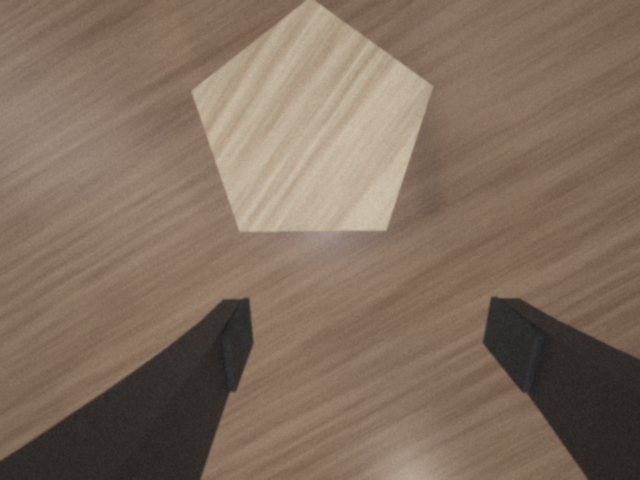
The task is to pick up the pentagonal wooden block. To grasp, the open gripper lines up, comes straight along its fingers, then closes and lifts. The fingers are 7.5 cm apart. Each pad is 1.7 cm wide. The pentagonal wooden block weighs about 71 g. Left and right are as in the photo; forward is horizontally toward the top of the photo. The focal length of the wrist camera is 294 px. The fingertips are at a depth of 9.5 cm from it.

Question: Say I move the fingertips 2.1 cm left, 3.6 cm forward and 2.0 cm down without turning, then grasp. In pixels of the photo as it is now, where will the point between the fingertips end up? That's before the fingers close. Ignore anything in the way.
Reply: (307, 210)

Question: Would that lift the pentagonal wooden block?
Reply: Yes.

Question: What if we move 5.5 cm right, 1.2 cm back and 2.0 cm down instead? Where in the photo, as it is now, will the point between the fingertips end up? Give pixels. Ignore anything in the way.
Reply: (503, 335)

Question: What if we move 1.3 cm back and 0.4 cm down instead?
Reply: (365, 353)

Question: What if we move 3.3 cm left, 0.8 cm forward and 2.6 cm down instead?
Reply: (279, 281)
